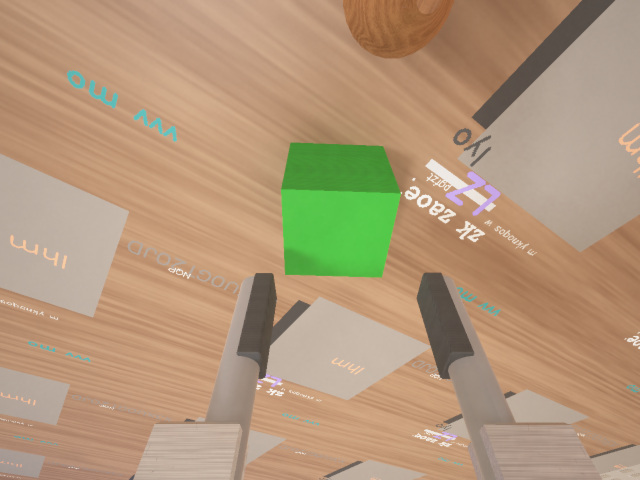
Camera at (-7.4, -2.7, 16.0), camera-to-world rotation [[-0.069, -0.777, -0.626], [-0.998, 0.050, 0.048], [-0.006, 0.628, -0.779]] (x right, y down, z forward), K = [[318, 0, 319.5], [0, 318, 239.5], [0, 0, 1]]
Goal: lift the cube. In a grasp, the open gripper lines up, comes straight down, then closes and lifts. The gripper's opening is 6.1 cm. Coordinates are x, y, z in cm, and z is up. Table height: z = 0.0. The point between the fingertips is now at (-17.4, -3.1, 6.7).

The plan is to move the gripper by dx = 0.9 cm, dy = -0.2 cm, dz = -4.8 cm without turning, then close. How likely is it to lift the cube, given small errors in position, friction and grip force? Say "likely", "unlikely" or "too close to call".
too close to call

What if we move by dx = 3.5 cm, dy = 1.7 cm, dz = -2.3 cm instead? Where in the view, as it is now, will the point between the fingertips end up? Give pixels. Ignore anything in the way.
(300, 187)

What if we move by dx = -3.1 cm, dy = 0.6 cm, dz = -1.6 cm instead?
(334, 304)
